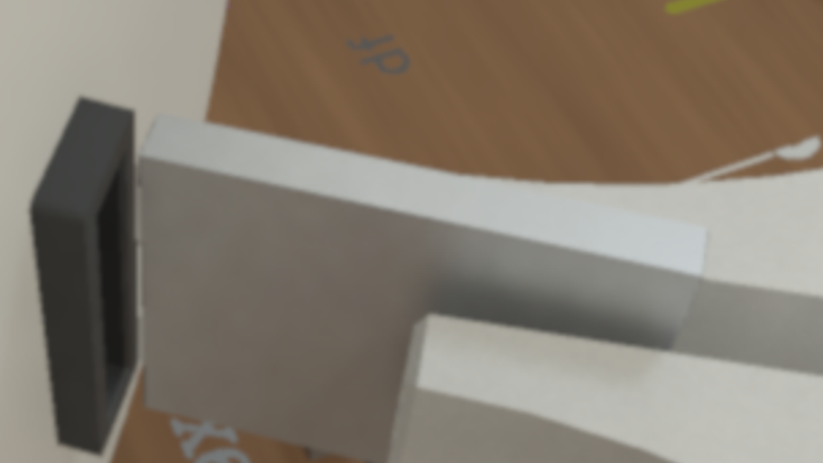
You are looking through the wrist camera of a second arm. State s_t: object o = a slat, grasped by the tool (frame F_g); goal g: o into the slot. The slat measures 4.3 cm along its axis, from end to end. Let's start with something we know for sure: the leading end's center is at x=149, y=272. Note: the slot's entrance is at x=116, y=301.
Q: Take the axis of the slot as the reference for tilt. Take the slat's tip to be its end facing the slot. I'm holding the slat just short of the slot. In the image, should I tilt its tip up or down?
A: Up
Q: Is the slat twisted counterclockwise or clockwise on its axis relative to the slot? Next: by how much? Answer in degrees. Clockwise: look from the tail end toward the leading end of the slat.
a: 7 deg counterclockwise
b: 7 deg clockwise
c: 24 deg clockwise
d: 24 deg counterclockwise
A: b
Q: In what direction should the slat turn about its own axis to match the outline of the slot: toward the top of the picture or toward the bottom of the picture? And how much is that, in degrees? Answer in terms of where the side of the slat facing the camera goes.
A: 7 deg down
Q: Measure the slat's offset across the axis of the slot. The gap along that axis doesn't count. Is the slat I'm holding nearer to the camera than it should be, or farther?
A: It's nearer than it should be.
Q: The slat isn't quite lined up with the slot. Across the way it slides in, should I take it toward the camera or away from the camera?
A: away
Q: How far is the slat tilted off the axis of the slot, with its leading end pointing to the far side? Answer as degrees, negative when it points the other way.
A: 2
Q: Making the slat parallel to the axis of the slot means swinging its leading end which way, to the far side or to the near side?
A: near side
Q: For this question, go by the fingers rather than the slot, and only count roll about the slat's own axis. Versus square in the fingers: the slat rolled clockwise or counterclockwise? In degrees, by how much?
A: 7 deg clockwise
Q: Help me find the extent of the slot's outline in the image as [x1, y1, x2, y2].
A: [98, 156, 129, 420]
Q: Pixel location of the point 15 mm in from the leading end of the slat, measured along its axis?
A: x=316, y=310
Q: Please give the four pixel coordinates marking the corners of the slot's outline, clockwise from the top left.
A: x=123, y=156, x=129, y=369, x=109, y=420, x=98, y=214
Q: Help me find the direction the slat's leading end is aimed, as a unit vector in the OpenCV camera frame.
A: [-0.95, -0.24, 0.18]
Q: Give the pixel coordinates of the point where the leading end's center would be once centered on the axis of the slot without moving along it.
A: x=148, y=310
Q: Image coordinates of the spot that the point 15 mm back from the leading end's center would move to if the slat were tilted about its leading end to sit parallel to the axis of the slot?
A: x=315, y=317
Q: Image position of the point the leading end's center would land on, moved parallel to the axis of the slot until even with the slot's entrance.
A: x=115, y=263
